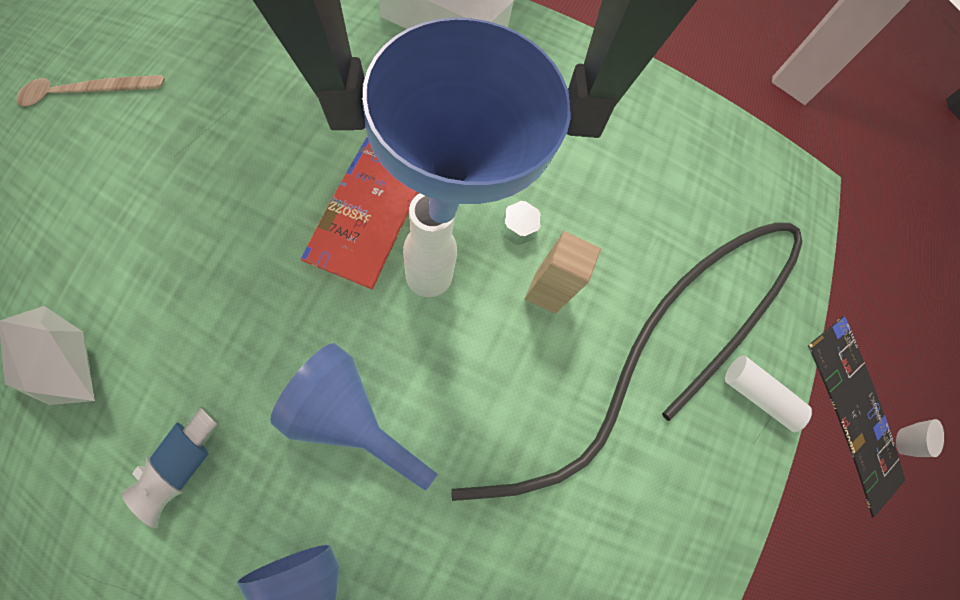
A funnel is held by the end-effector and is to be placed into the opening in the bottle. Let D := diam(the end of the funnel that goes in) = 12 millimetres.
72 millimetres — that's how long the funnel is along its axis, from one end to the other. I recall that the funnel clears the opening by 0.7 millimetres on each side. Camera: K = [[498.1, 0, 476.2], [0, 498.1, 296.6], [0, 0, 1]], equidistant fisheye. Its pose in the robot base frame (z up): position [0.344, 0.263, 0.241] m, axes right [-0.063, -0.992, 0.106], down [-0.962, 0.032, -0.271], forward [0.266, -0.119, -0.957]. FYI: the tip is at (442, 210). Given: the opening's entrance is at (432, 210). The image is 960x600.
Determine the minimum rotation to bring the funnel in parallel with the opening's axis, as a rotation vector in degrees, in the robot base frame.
[-2, 3, 0]
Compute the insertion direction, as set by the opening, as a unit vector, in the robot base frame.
[0.00, 0.00, -1.00]
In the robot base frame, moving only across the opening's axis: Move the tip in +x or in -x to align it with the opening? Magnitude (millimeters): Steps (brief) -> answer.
Move right ≈ -3.6 mm, along [-0.10, -0.99, 0.00]
Move away from the camera ≈ 4.8 mm, along [0.99, -0.10, 0.00]
x: -3.6 × -0.1 + 4.8 × 0.99 = 5.1 mm
Final answer: +x, 5.1 mm
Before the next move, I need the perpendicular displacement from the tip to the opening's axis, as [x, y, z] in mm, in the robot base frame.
[5.2, 3.1, 0.0]
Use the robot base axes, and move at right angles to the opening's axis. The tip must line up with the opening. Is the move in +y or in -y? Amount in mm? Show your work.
Move right ≈ -3.6 mm, along [-0.10, -0.99, 0.00]
Move away from the camera ≈ 4.8 mm, along [0.99, -0.10, 0.00]
y: -3.6 × -0.99 + 4.8 × -0.1 = 3.1 mm
Final answer: +y, 3.1 mm
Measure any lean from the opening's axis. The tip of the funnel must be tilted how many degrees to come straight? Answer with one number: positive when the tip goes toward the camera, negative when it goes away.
+3°
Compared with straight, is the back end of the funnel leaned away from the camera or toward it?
Toward the camera
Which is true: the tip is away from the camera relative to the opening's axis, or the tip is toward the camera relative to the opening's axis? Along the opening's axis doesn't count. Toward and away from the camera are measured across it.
toward
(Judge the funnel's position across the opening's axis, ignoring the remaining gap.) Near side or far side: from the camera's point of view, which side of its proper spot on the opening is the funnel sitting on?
Near side
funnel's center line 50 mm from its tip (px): (458, 139)
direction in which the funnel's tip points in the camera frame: [-0.15, 0.22, 0.97]
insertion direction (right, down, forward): [-0.11, 0.27, 0.96]
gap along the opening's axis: 10.2 mm
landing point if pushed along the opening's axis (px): (441, 222)
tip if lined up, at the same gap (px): (433, 198)
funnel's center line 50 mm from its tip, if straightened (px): (450, 130)
